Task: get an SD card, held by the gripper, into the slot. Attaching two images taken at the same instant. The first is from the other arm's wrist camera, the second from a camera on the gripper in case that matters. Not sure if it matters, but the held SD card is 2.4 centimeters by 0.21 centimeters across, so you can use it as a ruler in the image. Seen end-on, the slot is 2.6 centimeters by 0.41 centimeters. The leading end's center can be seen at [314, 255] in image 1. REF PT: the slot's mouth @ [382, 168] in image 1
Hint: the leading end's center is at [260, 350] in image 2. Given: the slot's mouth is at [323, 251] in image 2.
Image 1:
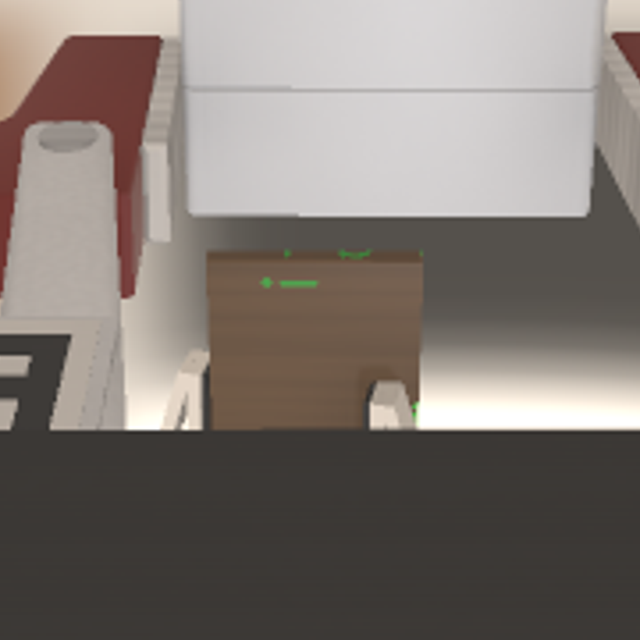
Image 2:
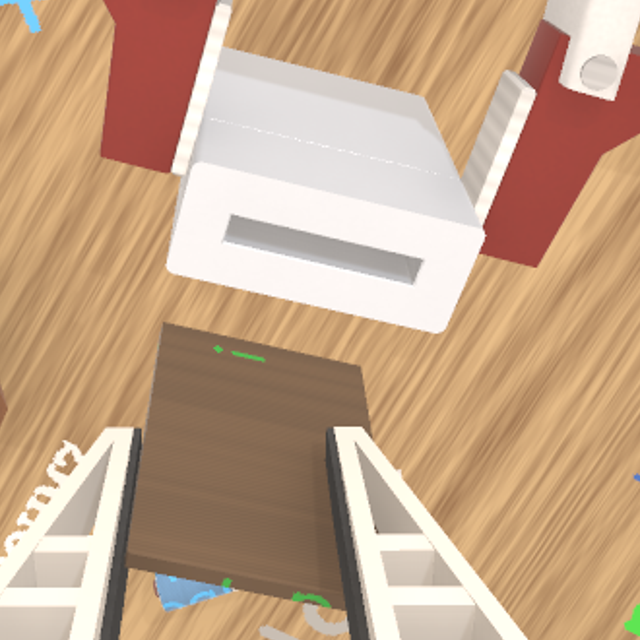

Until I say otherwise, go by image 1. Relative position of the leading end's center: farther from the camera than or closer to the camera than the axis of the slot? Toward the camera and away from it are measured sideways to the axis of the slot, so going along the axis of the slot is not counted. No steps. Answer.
Farther
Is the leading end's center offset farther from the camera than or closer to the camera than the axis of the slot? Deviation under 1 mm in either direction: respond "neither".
Farther
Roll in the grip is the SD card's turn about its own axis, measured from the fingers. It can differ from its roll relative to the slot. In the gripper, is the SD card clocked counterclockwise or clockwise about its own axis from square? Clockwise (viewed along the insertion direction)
Clockwise
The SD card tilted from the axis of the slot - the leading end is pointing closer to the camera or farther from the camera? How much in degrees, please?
0°
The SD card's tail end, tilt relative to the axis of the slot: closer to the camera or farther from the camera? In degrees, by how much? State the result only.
0°
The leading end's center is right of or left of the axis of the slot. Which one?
Left
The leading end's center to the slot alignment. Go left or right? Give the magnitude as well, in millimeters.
Right, 7.2 mm
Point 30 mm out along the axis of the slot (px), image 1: [377, 402]
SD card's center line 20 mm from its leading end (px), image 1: [314, 399]
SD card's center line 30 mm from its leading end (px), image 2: [261, 567]
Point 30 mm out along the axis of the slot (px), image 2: [343, 410]
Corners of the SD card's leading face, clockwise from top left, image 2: [163, 320], [360, 364], [355, 378], [159, 334]
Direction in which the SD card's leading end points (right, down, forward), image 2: [0.02, -0.42, 0.91]
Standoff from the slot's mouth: 15.1 mm
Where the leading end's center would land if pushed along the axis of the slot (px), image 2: [260, 278]
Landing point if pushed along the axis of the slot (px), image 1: [314, 137]
